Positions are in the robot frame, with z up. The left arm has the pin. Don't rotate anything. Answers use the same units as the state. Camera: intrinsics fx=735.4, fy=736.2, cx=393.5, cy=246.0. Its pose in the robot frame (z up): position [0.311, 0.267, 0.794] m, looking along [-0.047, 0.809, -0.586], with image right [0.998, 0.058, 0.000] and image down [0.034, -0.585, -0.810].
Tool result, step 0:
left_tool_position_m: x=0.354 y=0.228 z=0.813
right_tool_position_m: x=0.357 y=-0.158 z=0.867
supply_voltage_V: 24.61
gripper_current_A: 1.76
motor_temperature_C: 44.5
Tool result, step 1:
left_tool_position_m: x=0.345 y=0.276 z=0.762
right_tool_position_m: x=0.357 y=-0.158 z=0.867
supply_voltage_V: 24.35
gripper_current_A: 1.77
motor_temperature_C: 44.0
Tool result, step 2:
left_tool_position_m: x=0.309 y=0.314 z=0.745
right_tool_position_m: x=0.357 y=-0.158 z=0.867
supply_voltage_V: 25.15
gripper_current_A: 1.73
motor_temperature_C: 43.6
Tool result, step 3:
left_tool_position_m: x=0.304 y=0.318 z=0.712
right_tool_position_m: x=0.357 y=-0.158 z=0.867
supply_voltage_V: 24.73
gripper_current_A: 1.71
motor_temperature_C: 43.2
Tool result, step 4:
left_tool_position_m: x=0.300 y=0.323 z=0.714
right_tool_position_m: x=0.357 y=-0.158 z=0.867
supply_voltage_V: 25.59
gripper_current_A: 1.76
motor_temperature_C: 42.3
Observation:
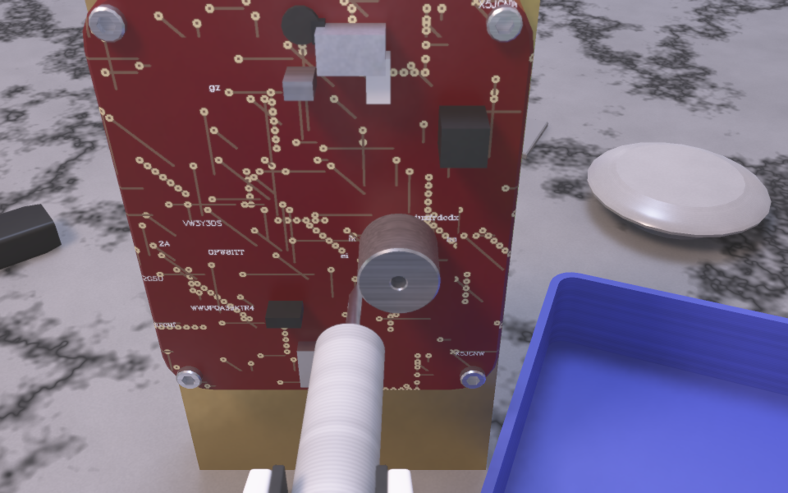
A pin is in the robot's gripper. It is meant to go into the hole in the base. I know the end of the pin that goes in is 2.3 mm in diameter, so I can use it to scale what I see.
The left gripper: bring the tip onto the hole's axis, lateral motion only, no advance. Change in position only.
x=0.007 y=0.000 z=-0.003
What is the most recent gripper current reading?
1.76 A
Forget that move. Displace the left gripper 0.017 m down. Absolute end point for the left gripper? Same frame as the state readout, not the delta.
x=0.300 y=0.323 z=0.697
